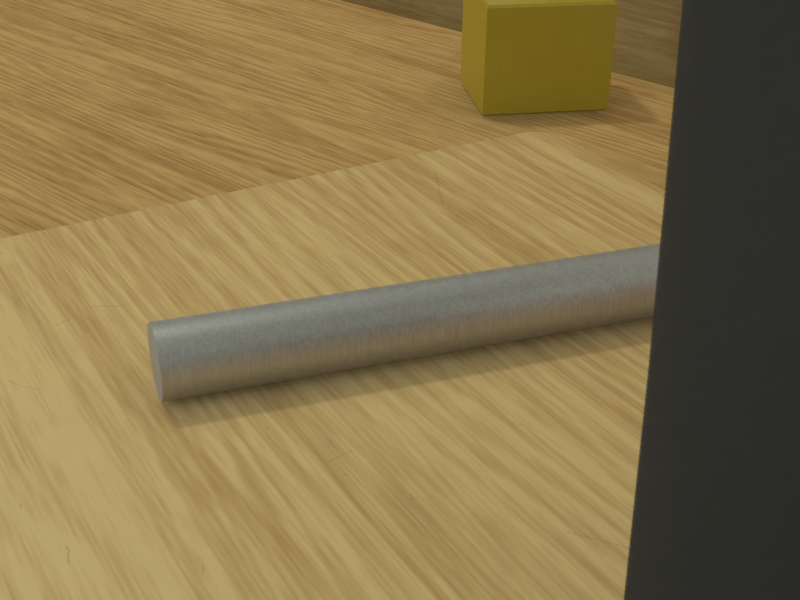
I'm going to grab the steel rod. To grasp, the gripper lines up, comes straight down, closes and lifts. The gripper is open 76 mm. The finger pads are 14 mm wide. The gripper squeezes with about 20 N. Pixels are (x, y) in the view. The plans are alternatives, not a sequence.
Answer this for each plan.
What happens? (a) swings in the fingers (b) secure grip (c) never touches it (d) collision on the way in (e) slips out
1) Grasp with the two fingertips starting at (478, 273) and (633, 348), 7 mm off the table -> a
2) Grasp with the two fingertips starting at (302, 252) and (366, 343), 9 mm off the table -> d
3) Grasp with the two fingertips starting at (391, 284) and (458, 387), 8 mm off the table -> b
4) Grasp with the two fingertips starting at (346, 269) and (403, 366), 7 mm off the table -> b
